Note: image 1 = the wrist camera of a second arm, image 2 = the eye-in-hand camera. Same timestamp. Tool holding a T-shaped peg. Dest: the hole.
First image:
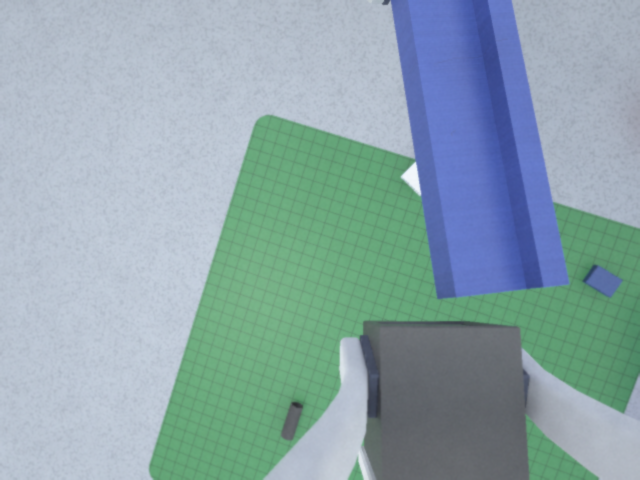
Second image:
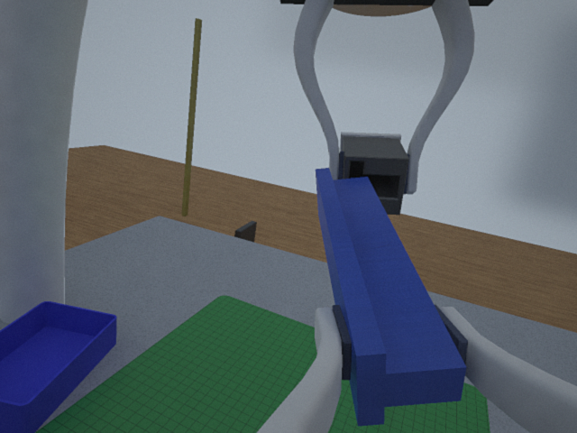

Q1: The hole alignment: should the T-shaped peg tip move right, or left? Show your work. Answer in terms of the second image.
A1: Tip at (342, 190), hole at (373, 186)
Gap along the axis ≈ 8.0 mm
Pushed straight in, it lands at (341, 184)
Its miss has a component of 31.0 px left
Scale that way ≈ 1.93 px/mm
Offset = 31.0 / 1.93 = 16.1 mm
=> right
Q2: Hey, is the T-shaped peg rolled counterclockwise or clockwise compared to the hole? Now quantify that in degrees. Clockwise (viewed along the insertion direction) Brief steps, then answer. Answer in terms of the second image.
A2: Across its tip, its midline runs from (316, 192) to (367, 187)
Matched to the hole, that would run from (316, 190) to (367, 190)
So it's rolled about 6° counterclockwise
=> counterclockwise, 6 deg
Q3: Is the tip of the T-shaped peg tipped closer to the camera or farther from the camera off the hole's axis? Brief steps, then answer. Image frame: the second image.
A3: If it were straight, the T-shaped peg would be seen about 24° from end-on
It's seen about 26° from end-on
Its rear end leans 26 - 24 = 2° farther from the camera, so its tip points closer to the camera
=> closer
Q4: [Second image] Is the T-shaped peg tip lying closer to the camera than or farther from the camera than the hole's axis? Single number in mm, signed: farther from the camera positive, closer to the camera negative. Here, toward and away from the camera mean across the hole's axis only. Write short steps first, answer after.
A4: The second image: tip at (342, 190), hole at (373, 186)
The first image: tip at (492, 292), hole at (430, 323)
Let g be the gap along the axis, d the offset away from the second image's camera, and s the offset to the right in the second image
s ≈ -16.0 mm
In the second image it looks -1.9 mm out along the axis: 0.4 g + 0.91 d + 0.09 s = -1.9
In the first image it looks 8.1 mm out along the axis: 1.0 g + 0.03 d - 0.02 s = 8.1
Solving: g = 7.9 mm, d = -4.0 mm
=> -4.0
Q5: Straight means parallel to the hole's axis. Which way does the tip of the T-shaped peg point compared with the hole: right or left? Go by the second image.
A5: Left
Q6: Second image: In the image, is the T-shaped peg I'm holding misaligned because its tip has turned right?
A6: No
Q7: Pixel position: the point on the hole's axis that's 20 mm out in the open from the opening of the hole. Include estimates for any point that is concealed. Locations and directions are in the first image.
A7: (428, 247)
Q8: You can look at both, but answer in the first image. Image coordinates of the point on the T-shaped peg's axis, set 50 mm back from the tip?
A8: (461, 116)
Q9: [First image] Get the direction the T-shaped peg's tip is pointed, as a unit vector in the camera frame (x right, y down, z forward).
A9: [0.11, 0.98, -0.15]
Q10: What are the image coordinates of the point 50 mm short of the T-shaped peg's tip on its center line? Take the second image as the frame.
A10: (359, 242)
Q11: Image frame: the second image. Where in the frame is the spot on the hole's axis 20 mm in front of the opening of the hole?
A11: (377, 202)
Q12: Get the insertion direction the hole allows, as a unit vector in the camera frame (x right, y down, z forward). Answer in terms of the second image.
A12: [0.10, -0.46, 0.88]
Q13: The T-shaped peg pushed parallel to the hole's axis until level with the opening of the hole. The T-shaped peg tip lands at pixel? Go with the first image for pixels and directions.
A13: (493, 323)
